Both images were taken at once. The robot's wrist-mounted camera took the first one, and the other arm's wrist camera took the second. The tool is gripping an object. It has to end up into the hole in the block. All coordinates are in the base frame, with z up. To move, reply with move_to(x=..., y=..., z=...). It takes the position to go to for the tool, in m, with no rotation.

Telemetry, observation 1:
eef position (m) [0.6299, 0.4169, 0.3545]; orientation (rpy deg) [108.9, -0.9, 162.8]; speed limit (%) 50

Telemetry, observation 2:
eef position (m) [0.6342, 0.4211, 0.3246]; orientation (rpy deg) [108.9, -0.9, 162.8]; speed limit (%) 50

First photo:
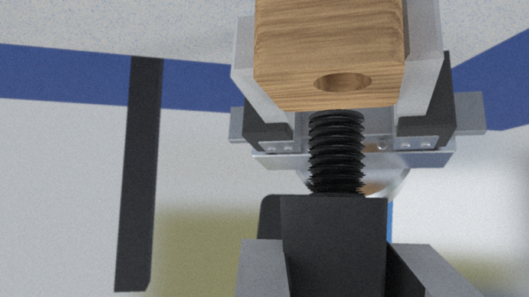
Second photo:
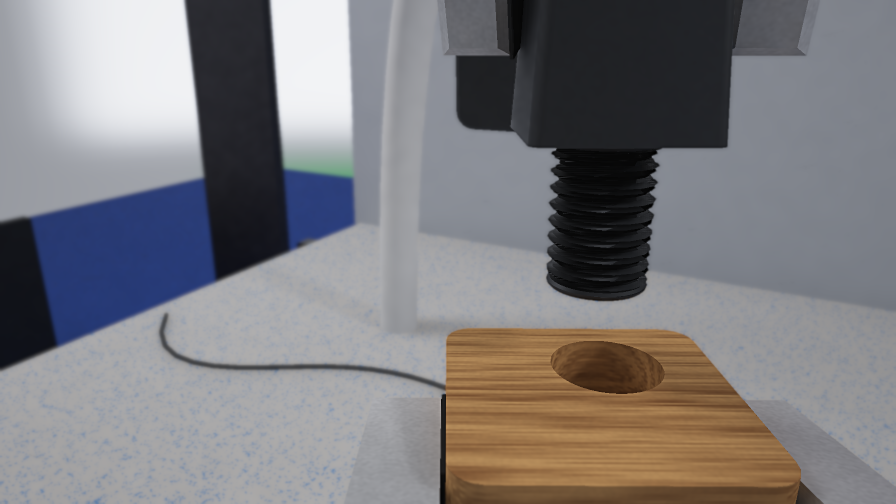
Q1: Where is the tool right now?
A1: [0.6342, 0.4211, 0.3246]
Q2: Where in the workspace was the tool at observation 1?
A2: [0.6299, 0.4169, 0.3545]
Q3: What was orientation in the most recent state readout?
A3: [108.9, -0.9, 162.8]
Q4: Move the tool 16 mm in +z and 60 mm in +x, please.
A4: move_to(x=0.6942, y=0.4211, z=0.3406)
